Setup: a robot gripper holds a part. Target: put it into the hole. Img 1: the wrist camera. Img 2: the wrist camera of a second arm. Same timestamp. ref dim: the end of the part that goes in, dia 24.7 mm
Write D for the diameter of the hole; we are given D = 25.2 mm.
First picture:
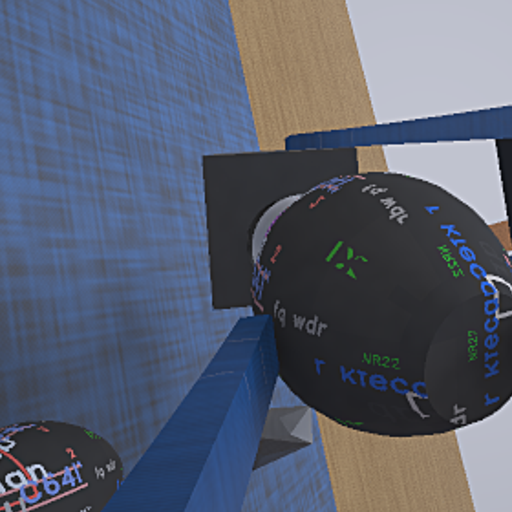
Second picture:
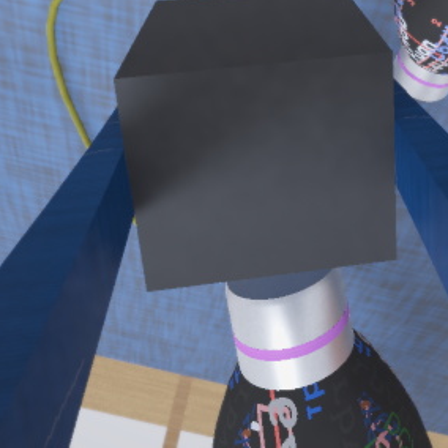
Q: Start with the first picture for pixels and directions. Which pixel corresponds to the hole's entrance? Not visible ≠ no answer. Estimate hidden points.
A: [292, 241]
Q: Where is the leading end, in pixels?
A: [297, 240]
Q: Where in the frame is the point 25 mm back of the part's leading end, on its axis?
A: [337, 266]
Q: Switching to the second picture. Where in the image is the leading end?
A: [281, 268]
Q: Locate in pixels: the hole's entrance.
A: [288, 198]
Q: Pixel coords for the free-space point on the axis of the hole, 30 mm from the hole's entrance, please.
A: [297, 314]
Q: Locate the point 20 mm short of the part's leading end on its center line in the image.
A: [300, 364]
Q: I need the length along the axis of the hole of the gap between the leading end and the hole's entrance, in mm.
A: 15.9 mm
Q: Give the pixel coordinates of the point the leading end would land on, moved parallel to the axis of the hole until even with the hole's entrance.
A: [276, 203]
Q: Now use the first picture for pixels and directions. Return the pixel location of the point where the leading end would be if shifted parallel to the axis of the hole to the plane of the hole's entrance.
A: [296, 232]
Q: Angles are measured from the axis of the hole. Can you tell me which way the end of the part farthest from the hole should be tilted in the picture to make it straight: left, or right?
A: Left
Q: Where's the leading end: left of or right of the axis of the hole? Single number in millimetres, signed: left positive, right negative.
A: -1.1
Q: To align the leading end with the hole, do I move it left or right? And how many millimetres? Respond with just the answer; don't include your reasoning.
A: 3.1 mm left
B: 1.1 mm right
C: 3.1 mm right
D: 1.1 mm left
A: D
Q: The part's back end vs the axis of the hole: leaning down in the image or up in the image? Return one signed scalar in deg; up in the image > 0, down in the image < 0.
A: -5.4
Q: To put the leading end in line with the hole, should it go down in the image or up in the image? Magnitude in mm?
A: down, 2.8 mm
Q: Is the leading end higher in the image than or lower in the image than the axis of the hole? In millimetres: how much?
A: higher, 2.8 mm
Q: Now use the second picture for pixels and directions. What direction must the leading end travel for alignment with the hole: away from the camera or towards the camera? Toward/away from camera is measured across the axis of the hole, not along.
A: away
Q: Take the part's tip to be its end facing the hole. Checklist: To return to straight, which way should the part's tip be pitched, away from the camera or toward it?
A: The tip should be pitched 18.5° toward the camera.
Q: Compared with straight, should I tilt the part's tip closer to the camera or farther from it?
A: Closer to the camera.
